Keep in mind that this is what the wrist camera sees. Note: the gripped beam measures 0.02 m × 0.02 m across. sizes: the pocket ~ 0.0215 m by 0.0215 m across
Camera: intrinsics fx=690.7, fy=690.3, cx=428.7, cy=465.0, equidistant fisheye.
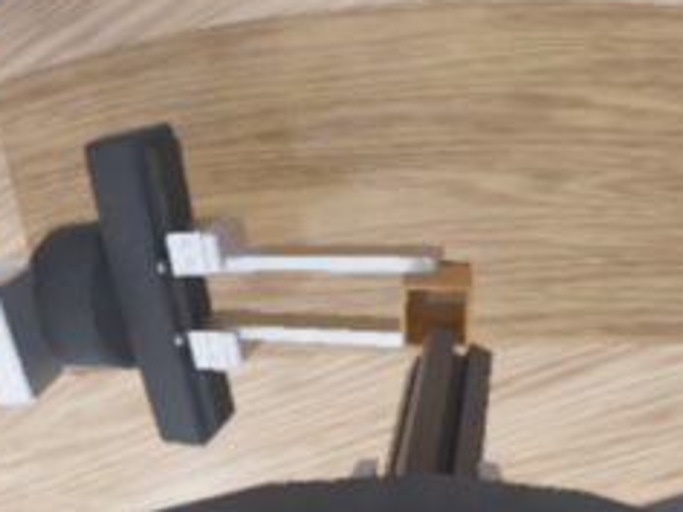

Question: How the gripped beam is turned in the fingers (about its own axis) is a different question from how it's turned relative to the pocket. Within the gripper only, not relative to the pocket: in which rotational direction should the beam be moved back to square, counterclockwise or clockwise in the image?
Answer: Counterclockwise
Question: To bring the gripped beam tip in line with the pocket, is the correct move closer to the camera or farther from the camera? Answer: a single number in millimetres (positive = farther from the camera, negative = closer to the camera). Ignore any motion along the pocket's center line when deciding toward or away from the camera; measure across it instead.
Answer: 0
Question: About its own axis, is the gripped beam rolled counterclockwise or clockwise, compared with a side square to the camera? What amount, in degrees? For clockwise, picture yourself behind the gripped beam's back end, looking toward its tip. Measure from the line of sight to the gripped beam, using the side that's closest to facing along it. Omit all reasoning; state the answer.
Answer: 18° clockwise
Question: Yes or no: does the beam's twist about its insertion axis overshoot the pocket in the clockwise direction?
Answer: Yes
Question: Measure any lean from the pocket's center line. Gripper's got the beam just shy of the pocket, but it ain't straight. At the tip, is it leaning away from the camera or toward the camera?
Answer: Toward
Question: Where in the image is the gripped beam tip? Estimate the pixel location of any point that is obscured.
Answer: [449, 361]
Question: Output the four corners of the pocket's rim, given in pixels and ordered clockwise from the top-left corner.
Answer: [405, 289], [468, 291], [465, 346], [405, 344]
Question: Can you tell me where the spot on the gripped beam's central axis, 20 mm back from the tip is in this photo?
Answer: [442, 402]
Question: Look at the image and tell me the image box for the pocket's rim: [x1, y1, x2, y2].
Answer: [405, 289, 468, 346]
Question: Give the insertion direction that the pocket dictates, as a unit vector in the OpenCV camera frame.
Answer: [0.01, -0.61, 0.80]
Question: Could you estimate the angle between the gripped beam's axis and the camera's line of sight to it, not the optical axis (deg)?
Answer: 37
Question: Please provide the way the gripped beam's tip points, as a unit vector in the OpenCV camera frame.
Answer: [0.12, -0.71, 0.70]
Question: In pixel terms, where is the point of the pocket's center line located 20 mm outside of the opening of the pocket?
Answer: [436, 344]
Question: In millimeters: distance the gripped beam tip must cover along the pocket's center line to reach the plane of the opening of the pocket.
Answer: 31 mm
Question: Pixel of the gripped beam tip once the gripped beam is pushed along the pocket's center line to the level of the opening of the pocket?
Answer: [448, 318]
